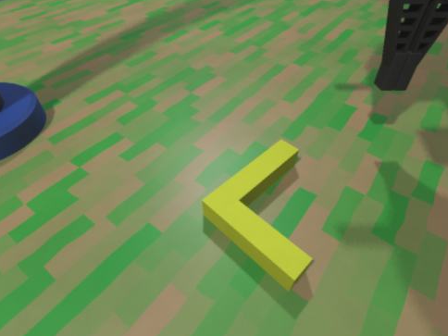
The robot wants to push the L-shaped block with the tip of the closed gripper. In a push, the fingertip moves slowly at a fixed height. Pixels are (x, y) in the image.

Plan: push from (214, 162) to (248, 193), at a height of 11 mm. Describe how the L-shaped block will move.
It slides along with almost no turn.
